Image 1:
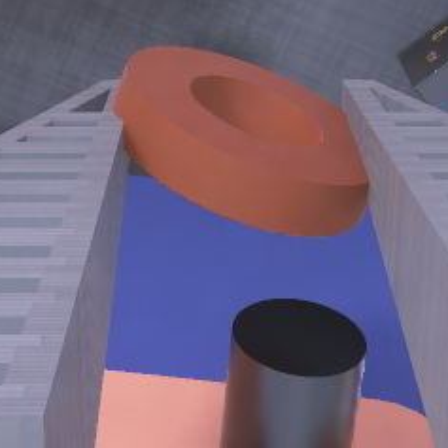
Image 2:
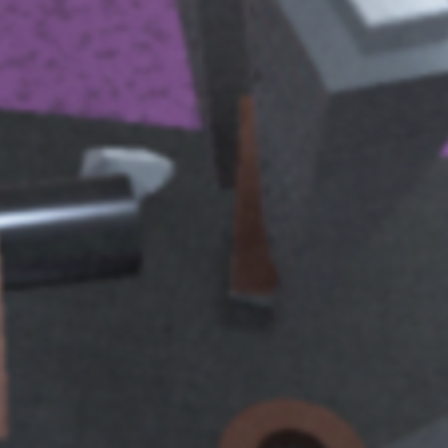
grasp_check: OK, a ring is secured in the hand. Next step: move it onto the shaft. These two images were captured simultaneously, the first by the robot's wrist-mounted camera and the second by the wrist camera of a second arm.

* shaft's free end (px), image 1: (299, 335)
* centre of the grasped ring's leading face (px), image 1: (236, 158)
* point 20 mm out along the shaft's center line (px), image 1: (315, 207)
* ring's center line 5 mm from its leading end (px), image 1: (248, 127)
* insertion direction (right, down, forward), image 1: [-0.09, 0.97, 0.24]
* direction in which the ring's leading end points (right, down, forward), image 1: [-0.35, 0.90, 0.25]
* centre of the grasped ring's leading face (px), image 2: (236, 193)
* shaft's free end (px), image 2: (132, 223)
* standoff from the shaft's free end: 23.3 mm
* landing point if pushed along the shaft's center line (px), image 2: (121, 206)
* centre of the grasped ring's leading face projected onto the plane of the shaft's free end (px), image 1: (221, 302)
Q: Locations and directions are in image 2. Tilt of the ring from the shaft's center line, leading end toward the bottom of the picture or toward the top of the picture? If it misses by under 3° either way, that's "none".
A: up
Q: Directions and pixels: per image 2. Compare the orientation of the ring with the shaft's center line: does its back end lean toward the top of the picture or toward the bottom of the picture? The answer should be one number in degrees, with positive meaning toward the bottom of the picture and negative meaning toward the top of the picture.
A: 10
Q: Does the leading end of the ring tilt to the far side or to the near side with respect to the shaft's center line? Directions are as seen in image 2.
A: far side
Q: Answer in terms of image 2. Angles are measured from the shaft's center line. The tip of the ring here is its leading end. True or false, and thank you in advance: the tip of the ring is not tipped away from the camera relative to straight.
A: False
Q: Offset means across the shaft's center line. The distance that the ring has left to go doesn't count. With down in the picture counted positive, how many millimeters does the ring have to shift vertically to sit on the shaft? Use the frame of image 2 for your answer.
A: 3.5 mm
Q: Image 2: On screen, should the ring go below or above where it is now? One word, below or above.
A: below
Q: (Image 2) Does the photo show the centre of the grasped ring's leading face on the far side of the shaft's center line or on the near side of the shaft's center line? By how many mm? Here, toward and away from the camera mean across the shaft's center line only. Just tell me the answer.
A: 12.5 mm to the far side
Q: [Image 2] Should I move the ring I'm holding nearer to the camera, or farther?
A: I should move it nearer.
